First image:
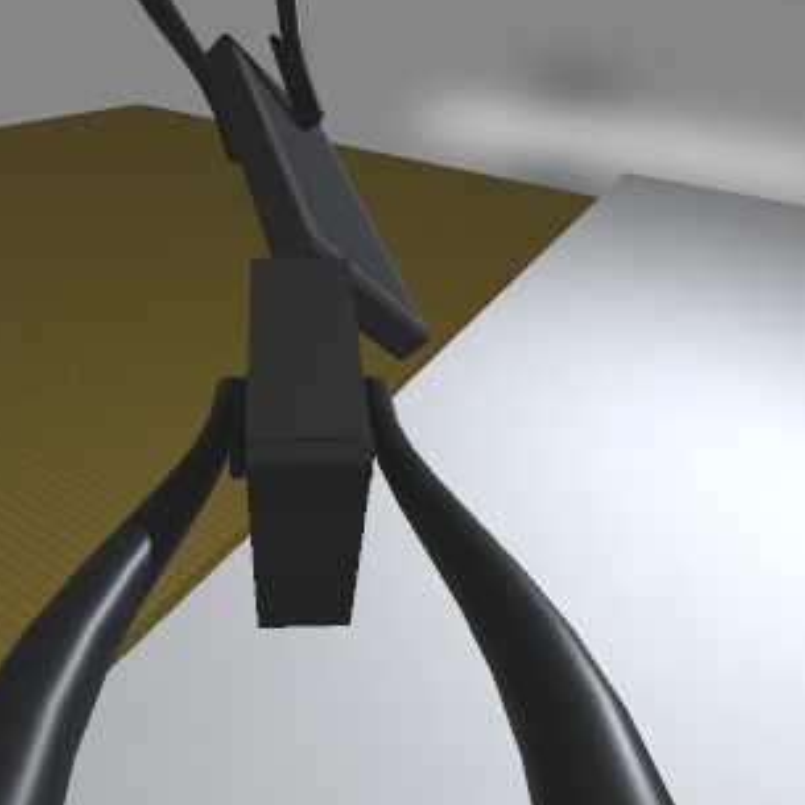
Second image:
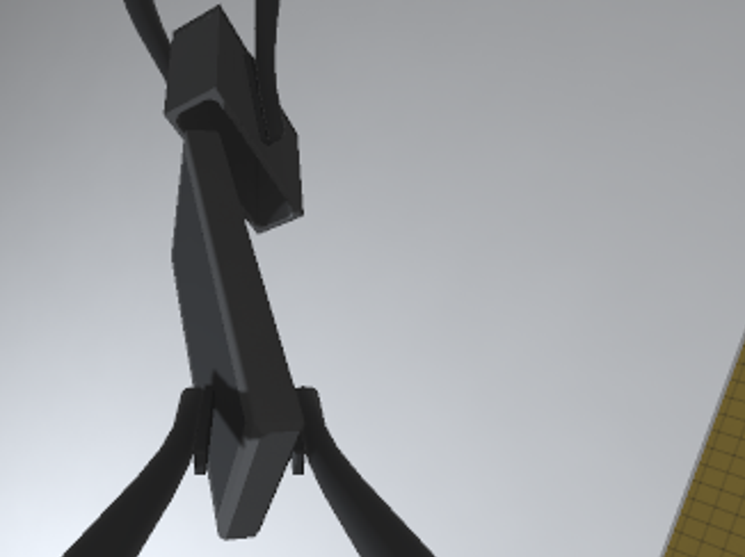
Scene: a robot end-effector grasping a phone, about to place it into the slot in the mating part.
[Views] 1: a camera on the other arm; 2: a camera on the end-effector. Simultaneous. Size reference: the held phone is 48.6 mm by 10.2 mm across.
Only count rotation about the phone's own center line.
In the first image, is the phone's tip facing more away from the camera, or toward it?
Toward
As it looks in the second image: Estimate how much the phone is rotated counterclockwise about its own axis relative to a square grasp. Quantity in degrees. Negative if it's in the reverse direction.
-11
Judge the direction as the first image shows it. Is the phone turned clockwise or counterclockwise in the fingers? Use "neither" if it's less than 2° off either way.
Counterclockwise
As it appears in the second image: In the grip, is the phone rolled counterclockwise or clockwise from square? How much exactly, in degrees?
Clockwise, 11°
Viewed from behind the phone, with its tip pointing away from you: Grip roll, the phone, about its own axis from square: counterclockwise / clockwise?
Clockwise
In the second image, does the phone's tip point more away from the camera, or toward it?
Away
